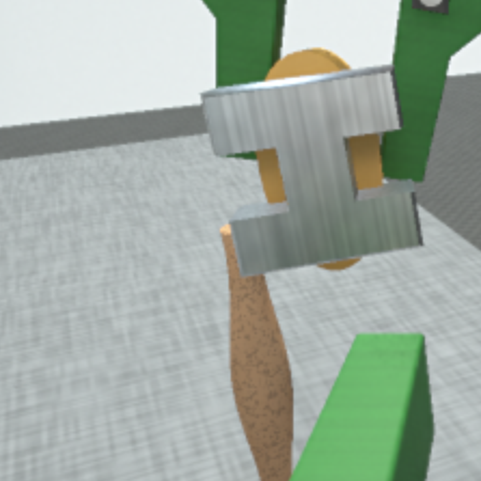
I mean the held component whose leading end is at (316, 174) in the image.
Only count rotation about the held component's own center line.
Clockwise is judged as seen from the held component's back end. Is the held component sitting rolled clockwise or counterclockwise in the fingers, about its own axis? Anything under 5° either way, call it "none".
Clockwise
